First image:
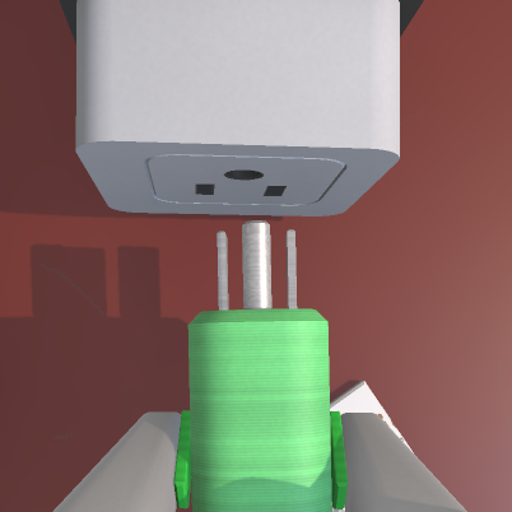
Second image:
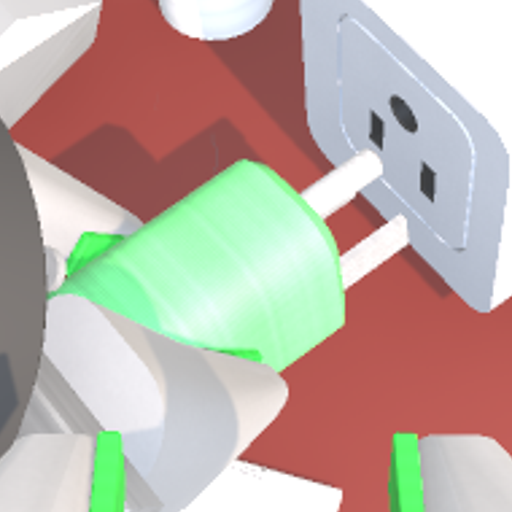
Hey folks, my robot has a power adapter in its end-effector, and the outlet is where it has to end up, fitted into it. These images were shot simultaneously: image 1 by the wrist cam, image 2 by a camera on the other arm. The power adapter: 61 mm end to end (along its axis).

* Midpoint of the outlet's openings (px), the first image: (241, 183)
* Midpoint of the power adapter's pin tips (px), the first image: (256, 228)
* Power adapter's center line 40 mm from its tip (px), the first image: (261, 452)
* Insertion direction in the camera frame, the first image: [0.00, -1.00, 0.01]
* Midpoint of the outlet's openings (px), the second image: (402, 137)
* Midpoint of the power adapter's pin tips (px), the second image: (377, 183)
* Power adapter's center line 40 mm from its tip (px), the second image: (169, 331)
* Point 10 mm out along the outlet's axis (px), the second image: (351, 170)
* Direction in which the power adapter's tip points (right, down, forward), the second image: [0.79, -0.56, 0.25]
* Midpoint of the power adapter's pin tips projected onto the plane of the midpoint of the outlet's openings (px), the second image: (413, 159)
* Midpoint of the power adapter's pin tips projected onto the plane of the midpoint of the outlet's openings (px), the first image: (256, 187)
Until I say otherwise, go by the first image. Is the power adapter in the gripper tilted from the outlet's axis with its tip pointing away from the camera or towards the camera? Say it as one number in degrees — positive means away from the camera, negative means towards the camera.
-1
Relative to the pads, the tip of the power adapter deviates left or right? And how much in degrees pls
Left, 1°
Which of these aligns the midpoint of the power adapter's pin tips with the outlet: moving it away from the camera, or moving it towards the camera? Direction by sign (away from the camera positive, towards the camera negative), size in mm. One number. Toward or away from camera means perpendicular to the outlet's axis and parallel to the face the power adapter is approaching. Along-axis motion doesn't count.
-3
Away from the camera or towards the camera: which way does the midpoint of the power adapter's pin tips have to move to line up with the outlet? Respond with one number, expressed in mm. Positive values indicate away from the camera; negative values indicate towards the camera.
-3
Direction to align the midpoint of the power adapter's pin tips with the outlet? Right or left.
Left
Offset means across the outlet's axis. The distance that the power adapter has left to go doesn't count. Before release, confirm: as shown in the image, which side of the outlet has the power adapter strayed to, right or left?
Right
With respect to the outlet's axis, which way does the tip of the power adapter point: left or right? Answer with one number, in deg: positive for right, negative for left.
-1
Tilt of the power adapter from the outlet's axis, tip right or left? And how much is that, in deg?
Left, 1°
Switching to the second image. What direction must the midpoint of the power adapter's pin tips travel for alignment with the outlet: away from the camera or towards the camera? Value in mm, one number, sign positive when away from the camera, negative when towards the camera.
-1
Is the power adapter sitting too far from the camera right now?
Yes
